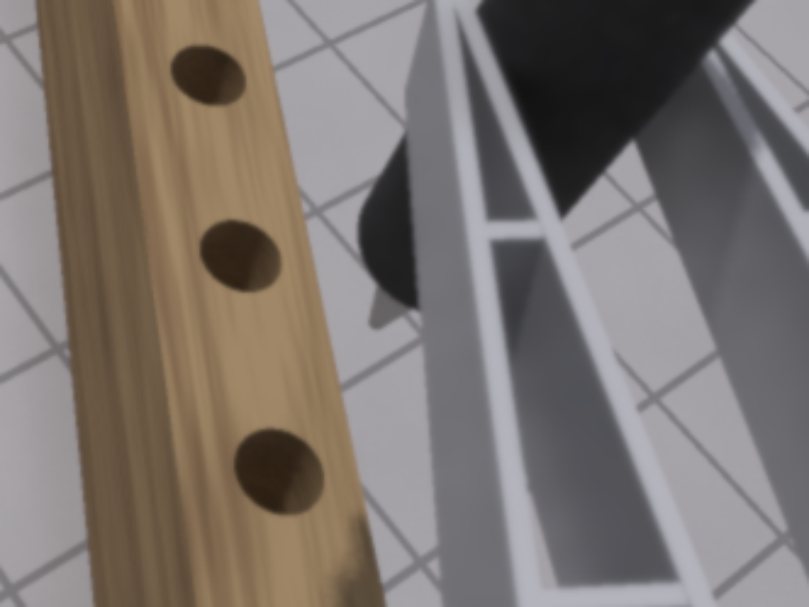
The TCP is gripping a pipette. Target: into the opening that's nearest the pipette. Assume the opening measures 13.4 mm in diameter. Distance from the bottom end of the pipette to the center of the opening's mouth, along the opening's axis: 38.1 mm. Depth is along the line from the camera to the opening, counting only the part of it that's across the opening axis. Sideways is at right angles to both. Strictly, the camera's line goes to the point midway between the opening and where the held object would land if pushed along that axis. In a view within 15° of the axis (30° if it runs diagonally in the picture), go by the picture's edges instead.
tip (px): [376, 322]
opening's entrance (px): [279, 471]
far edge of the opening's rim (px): [301, 438]
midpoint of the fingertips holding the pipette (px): [539, 34]
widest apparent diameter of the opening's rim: 97 px
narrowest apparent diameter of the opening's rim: 80 px
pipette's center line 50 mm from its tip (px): [487, 167]
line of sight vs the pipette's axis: 23°
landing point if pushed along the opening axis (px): [285, 459]

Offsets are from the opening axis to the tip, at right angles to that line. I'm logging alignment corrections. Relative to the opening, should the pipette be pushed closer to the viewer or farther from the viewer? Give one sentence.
It should be pushed closer to the viewer.

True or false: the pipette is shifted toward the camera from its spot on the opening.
False

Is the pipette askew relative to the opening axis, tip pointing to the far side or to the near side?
far side
